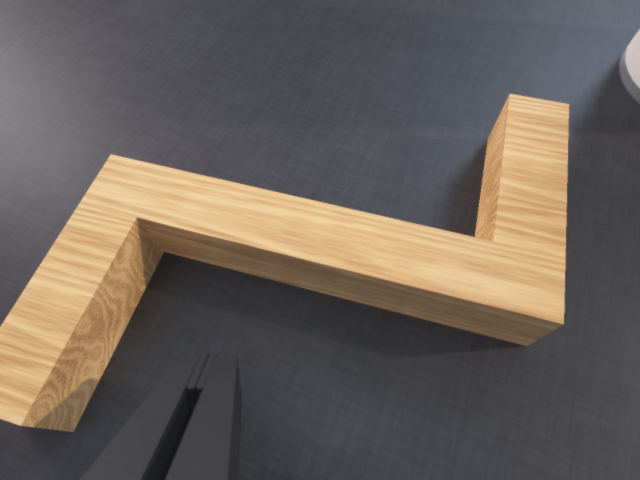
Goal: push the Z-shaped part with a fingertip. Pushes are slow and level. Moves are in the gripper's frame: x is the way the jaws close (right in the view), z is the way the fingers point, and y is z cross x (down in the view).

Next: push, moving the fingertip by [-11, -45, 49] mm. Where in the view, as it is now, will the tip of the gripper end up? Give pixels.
[201, 187]

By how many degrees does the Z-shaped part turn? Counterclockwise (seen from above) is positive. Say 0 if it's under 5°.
-15
